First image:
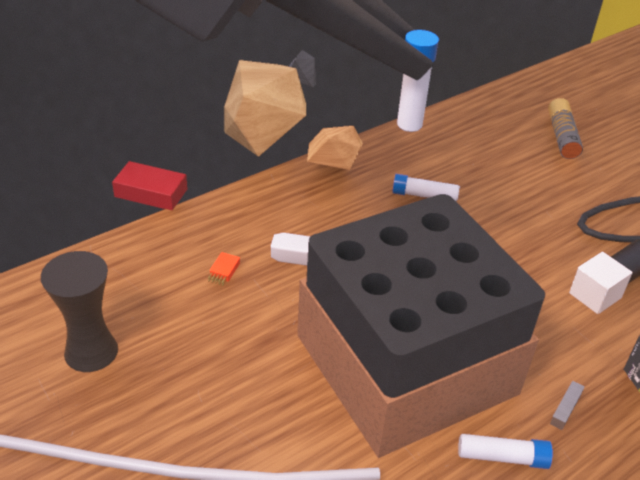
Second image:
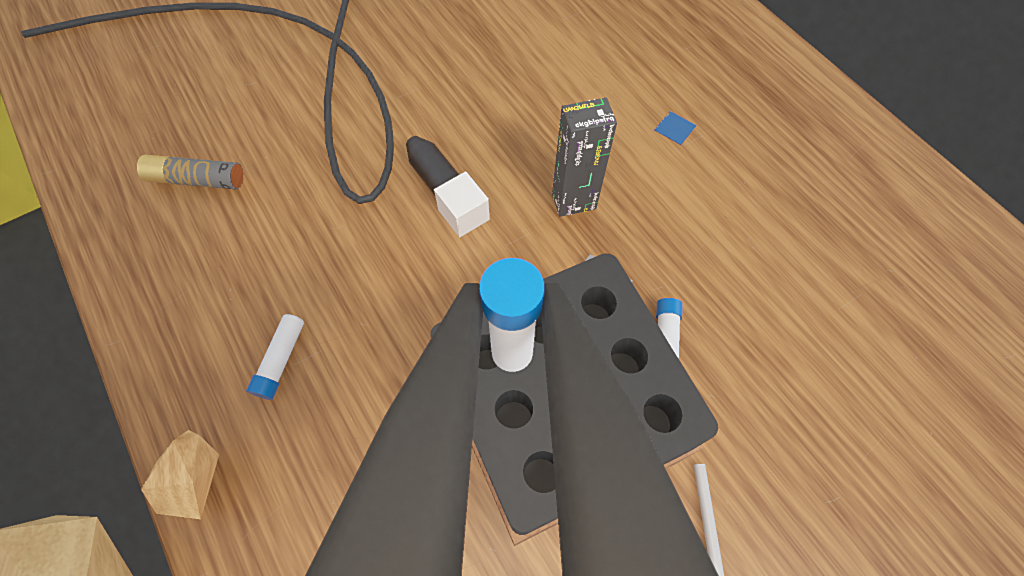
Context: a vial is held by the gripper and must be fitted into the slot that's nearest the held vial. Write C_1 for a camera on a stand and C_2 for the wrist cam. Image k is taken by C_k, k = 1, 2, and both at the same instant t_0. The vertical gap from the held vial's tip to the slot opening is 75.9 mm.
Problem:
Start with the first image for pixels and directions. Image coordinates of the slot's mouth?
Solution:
(393, 236)
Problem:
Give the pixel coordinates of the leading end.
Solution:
(409, 125)
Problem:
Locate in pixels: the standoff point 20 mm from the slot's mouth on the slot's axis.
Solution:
(397, 209)
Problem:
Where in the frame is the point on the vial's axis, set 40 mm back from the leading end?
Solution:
(419, 55)
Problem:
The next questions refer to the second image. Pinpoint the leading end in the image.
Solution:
(512, 352)
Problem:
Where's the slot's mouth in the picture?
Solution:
(513, 409)
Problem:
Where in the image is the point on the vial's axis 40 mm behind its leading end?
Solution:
(512, 302)
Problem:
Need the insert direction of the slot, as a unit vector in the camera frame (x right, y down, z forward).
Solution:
[0.00, 0.42, 0.91]
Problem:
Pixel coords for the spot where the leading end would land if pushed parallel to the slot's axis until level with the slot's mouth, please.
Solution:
(512, 408)
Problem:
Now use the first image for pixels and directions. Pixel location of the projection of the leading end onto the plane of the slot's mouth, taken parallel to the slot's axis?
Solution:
(393, 235)
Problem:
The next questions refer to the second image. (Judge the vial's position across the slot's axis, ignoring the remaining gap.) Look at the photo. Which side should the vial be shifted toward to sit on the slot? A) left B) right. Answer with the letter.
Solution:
B
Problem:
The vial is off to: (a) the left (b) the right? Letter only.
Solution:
a
